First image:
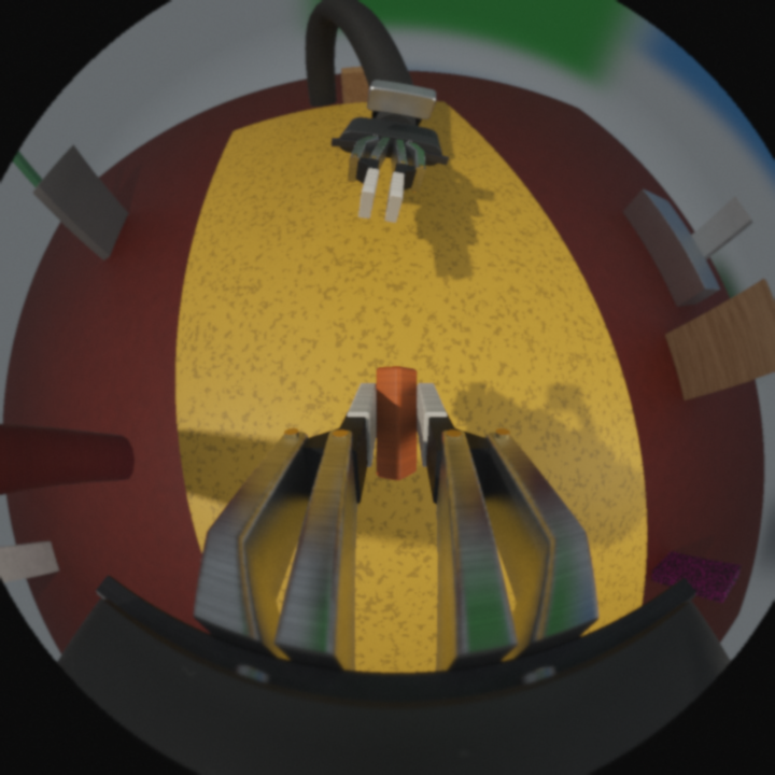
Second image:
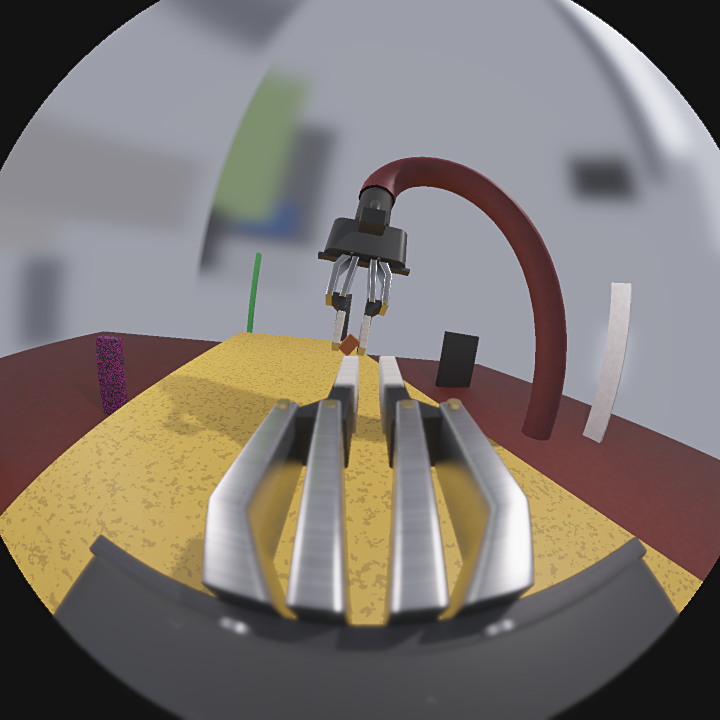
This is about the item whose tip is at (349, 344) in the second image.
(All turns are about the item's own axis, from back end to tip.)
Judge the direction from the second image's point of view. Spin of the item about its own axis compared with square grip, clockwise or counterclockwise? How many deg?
31° clockwise
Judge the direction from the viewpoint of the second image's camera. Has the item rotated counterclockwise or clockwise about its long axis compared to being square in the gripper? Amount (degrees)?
31° clockwise
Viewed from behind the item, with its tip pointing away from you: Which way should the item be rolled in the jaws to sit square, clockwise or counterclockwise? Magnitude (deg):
31° clockwise
